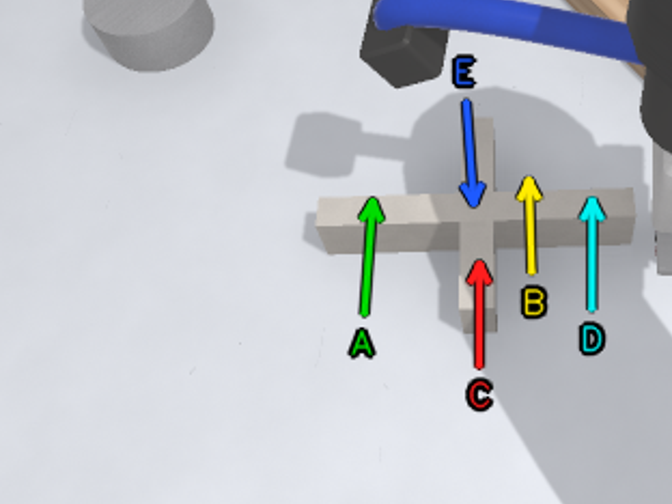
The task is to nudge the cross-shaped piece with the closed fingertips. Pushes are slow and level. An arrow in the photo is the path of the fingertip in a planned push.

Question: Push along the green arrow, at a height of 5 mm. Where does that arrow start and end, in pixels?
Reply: From (364, 313) to (372, 201)

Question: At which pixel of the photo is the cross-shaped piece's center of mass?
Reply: (478, 221)

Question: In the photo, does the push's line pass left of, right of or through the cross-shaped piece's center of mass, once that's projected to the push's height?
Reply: Left of it

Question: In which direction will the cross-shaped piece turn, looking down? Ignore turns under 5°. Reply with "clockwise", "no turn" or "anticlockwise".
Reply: clockwise
